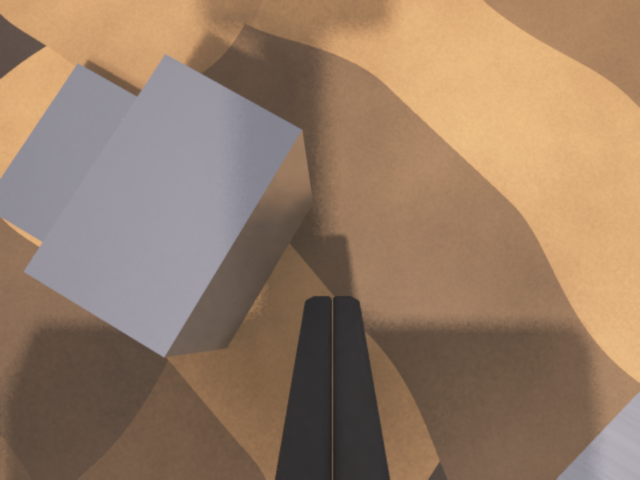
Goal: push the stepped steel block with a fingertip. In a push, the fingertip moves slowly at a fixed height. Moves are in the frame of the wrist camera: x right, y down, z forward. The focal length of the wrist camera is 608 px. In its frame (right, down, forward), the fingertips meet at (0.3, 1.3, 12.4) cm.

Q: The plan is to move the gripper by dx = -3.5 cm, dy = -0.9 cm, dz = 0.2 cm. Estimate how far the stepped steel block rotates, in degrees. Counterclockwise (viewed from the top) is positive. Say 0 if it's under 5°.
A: -23

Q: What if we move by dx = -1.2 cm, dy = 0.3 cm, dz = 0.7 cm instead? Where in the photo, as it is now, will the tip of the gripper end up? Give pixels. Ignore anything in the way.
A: (274, 315)

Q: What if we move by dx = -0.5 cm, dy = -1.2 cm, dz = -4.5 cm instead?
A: (302, 249)

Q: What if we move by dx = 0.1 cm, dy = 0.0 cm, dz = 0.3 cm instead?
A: (334, 302)

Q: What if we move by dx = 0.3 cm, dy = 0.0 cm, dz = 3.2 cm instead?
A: (341, 290)

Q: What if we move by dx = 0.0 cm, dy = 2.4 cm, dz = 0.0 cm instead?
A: (332, 421)
